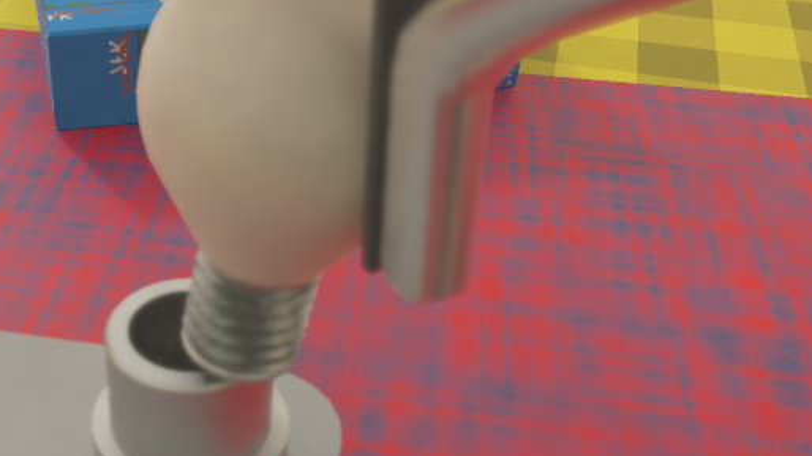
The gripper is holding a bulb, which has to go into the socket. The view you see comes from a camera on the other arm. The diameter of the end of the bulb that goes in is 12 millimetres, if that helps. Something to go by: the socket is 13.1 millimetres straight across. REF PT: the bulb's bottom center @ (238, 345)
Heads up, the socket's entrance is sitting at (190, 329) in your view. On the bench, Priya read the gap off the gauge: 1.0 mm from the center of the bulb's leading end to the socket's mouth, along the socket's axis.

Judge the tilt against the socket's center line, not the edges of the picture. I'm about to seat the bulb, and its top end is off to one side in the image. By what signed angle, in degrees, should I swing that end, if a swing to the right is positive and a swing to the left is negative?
-9.0°

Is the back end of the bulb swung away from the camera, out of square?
Yes

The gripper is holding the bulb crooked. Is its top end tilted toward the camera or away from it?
away

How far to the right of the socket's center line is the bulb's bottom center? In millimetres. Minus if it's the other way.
+4.9

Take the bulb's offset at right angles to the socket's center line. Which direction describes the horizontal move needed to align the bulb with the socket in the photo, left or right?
Left

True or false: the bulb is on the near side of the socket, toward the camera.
True

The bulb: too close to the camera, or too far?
Too close
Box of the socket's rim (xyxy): [127, 290, 253, 372]
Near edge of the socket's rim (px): (188, 372)
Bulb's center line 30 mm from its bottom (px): (305, 70)
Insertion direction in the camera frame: [0.02, 0.77, 0.63]
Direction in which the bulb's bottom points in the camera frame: [-0.14, 0.78, 0.61]
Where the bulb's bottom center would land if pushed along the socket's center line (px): (238, 353)
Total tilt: 9.2 degrees
